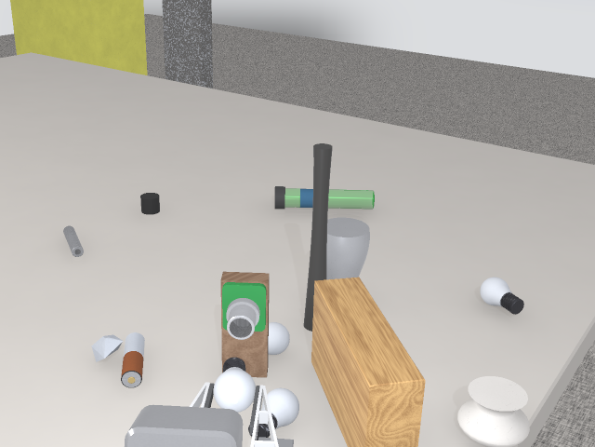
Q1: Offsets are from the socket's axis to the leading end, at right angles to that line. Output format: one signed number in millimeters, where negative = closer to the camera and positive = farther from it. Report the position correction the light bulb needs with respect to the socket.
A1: -1.6
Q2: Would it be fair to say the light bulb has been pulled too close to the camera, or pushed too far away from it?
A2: pushed
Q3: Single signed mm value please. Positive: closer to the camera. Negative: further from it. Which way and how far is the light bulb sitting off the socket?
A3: -1.6
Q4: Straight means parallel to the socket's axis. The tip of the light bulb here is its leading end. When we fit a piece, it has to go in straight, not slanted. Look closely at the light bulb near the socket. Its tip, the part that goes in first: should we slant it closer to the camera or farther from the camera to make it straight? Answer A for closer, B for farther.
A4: A
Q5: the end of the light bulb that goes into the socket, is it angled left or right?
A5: left
